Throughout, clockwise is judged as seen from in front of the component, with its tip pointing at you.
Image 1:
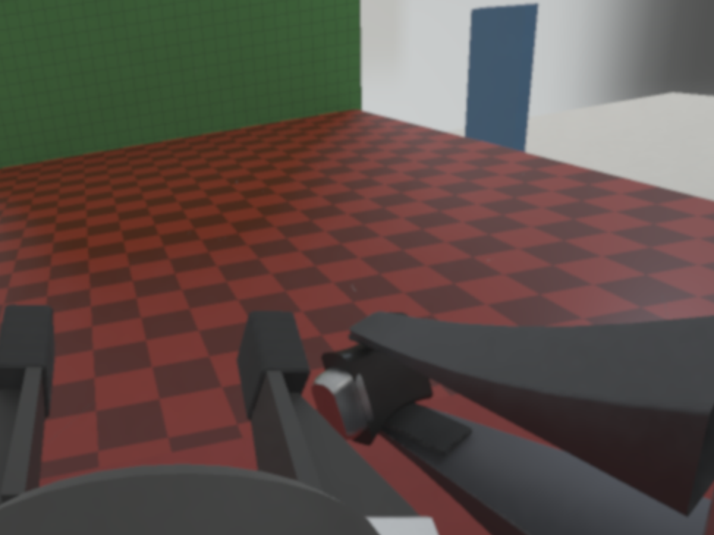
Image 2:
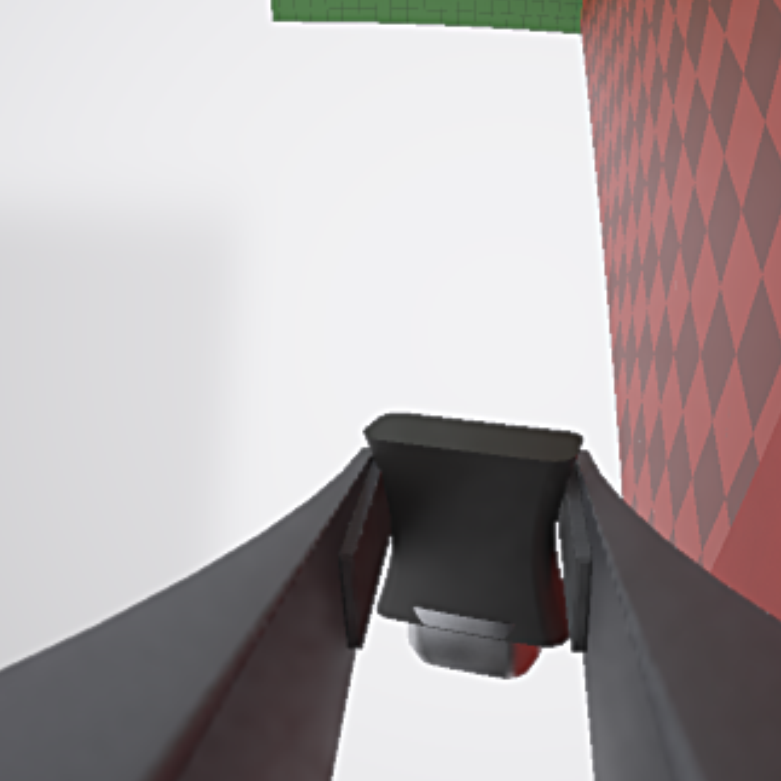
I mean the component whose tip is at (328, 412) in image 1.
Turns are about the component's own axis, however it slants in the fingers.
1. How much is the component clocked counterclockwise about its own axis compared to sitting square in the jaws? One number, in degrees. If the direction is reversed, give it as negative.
16.0
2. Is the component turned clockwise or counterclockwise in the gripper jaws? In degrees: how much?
Counterclockwise, 16.0°
